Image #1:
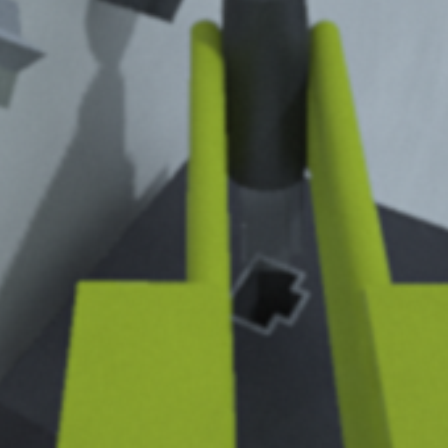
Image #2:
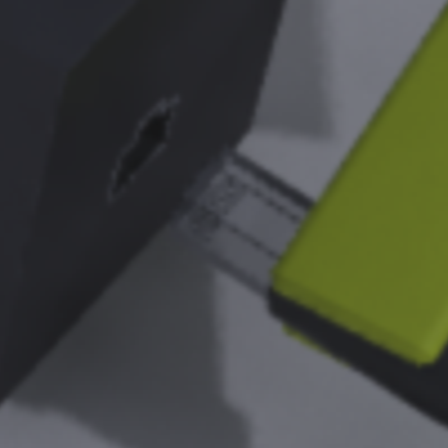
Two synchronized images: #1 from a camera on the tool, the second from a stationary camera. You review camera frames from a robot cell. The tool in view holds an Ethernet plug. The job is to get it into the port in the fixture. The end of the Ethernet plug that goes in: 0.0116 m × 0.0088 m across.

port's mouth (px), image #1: [262, 293]
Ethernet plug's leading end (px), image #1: [265, 244]
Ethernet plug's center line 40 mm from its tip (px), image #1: [264, 9]
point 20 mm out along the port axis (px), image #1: [266, 191]
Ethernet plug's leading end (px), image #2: [197, 190]
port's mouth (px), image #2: [141, 150]
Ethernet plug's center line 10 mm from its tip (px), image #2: [266, 235]
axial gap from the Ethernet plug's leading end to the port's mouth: 8.5 mm
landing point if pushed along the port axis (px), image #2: [135, 158]
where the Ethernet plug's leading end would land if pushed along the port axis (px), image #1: [263, 286]
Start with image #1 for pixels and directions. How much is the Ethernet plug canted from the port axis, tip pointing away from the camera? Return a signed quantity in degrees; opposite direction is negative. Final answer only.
-5
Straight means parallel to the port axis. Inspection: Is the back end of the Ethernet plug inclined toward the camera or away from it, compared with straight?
The back end is inclined 5° away from the camera.
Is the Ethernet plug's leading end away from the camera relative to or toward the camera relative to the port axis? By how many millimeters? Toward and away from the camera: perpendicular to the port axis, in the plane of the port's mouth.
away, 1.3 mm
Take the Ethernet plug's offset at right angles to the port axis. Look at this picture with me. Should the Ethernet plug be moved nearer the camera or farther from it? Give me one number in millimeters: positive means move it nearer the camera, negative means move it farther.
+1.3 mm
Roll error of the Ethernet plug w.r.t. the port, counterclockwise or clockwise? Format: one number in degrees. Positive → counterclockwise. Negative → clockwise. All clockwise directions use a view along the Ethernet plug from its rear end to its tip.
+29
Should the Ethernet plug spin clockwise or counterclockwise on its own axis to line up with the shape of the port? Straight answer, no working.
clockwise
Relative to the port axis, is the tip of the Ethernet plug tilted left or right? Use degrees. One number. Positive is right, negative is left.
+2
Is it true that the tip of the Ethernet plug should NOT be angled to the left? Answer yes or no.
no
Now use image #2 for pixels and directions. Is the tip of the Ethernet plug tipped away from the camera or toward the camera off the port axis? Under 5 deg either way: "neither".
neither
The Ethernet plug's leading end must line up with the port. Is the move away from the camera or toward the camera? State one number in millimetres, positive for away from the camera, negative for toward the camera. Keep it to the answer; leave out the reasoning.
+0.5
